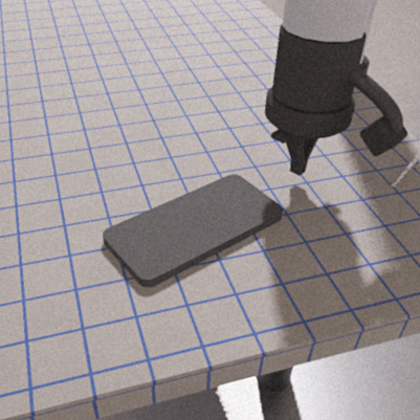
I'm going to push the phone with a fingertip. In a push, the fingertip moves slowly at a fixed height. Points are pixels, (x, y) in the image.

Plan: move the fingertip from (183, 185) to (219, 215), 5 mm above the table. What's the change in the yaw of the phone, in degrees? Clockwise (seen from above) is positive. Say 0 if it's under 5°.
25
